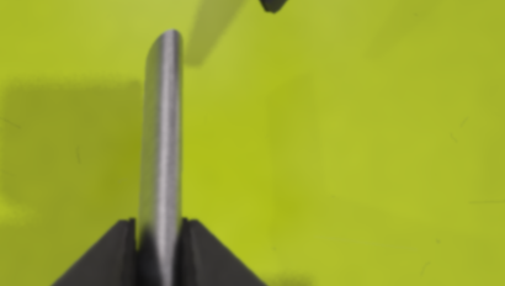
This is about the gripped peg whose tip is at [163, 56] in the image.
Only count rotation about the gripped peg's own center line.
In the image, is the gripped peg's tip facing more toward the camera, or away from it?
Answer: away
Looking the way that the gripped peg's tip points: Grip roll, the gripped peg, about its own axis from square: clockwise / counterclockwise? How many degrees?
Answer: clockwise, 15°
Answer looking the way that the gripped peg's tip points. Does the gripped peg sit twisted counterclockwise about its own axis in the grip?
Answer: no
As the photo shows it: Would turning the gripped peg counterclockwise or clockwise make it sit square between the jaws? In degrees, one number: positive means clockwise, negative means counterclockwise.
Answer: -15
